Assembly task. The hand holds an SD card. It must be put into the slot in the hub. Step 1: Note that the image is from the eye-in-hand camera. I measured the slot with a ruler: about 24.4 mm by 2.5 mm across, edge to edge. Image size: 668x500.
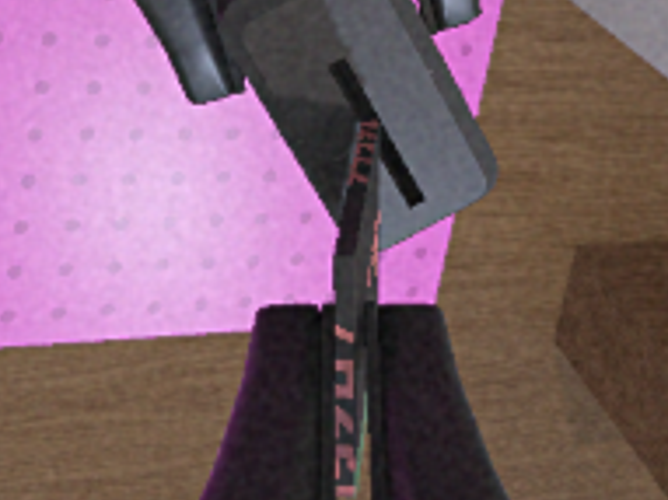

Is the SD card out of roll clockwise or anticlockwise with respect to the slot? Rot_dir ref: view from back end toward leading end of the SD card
clockwise
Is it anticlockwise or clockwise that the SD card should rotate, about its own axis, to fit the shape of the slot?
anticlockwise
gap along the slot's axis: 4.6 mm
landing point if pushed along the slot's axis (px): [363, 191]
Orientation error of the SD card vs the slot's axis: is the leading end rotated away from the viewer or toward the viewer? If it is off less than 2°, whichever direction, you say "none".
away
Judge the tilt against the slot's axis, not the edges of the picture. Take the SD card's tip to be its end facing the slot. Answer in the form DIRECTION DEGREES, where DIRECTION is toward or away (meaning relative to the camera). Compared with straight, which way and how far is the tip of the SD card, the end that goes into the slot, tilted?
away 16
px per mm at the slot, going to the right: 7.9
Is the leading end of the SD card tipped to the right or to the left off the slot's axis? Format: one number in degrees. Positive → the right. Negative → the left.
+12
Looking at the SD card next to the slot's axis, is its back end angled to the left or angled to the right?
left
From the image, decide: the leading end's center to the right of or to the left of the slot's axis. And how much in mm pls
4.0 mm left
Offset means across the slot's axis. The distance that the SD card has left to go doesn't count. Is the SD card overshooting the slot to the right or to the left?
left
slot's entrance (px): [377, 134]
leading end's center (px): [371, 215]
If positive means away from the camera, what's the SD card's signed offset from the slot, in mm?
+7.2 mm
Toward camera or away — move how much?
7.2 mm toward the camera.
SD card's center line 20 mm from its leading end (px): [356, 306]
